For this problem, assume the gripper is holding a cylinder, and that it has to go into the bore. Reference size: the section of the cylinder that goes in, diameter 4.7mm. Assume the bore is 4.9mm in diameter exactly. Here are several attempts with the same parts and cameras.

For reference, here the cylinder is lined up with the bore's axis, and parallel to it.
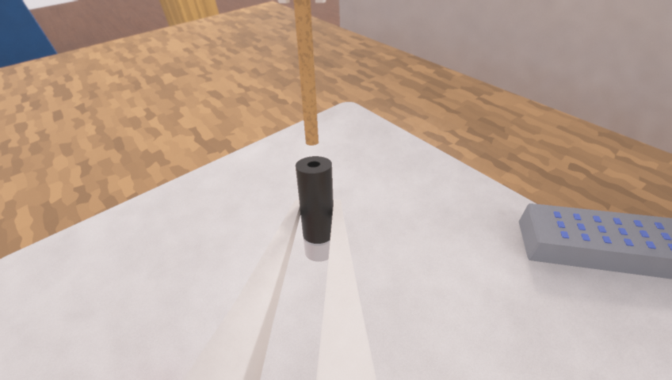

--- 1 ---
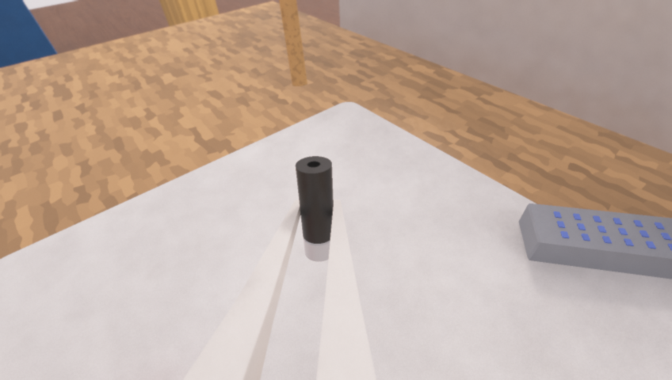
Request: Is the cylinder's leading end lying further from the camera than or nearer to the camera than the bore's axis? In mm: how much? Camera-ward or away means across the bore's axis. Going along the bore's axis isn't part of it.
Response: 2 mm nearer

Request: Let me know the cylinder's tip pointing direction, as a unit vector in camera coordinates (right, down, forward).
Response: [0.08, 0.83, 0.55]

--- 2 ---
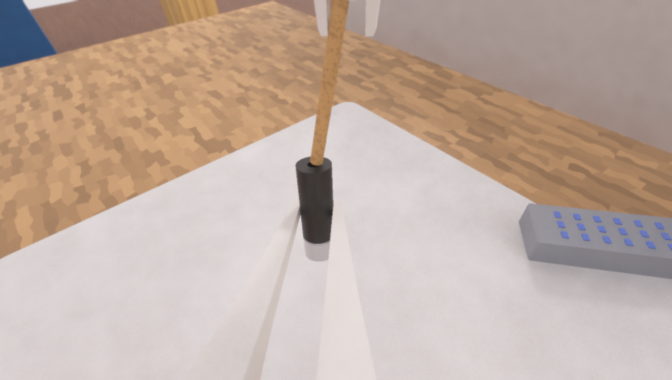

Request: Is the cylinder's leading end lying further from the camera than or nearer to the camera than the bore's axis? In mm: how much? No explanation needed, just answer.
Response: 0 mm

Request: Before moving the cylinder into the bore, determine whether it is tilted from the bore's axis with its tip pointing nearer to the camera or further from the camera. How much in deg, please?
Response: 3° further

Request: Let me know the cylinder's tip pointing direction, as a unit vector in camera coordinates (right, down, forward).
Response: [-0.17, 0.81, 0.56]

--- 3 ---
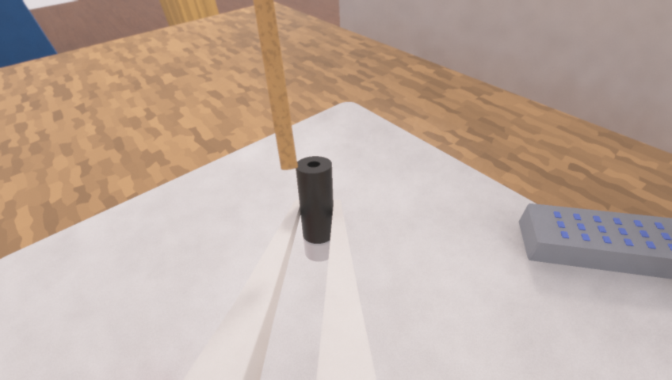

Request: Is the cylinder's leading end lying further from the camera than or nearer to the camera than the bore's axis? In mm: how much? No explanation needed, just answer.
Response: 26 mm nearer

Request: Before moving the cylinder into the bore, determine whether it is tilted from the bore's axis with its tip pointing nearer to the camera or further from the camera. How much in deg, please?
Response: 15° nearer

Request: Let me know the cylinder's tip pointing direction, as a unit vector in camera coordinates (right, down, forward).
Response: [0.10, 0.94, 0.32]

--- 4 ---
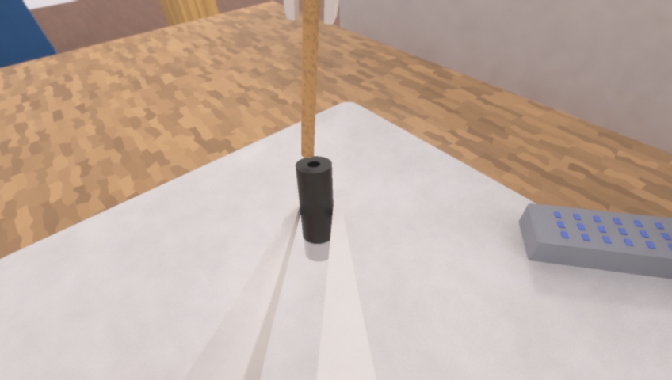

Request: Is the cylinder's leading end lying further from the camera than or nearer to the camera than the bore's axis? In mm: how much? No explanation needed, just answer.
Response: 1 mm nearer

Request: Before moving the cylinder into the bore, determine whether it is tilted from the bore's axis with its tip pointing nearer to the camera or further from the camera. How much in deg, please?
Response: 2° further

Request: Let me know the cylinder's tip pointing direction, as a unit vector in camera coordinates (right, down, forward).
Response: [-0.08, 0.82, 0.57]

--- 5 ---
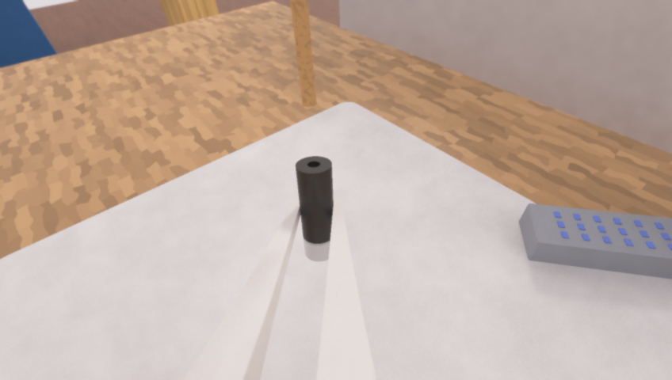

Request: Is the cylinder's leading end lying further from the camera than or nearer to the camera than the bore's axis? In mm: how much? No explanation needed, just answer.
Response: 0 mm

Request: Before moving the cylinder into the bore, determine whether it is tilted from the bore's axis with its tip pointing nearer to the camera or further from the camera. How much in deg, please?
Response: 7° further

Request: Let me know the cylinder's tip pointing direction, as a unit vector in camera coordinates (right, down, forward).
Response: [0.03, 0.76, 0.65]

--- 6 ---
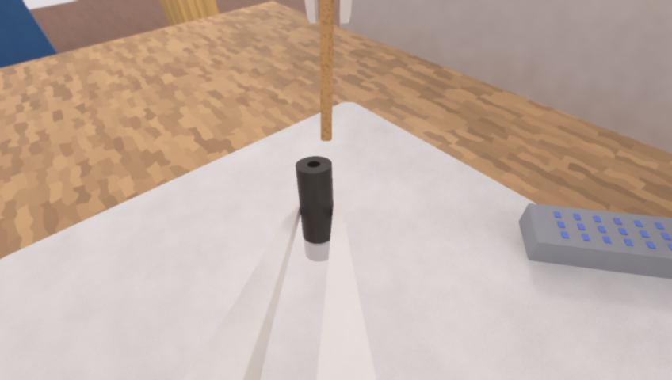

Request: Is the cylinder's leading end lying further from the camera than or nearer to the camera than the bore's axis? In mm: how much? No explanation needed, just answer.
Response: 18 mm further

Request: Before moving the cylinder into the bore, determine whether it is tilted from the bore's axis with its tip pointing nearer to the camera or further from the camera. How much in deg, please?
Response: 1° further

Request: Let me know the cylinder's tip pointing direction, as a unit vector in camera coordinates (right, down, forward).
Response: [-0.03, 0.83, 0.55]

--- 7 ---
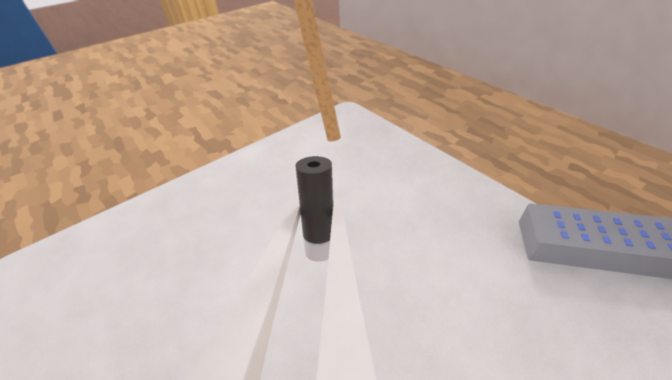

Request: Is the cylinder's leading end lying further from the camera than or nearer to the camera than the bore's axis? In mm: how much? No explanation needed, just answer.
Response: 7 mm nearer

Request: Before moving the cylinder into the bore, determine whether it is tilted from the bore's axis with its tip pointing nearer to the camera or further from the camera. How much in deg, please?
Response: 2° nearer

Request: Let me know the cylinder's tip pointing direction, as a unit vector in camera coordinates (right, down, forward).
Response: [0.20, 0.83, 0.52]
